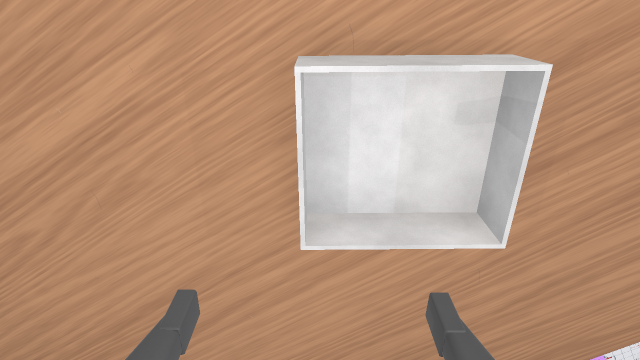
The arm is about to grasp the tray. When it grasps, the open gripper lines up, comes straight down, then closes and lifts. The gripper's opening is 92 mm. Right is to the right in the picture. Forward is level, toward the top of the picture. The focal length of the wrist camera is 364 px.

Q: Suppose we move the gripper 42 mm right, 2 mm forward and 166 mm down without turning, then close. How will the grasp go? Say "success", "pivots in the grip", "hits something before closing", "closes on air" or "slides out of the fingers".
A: hits something before closing
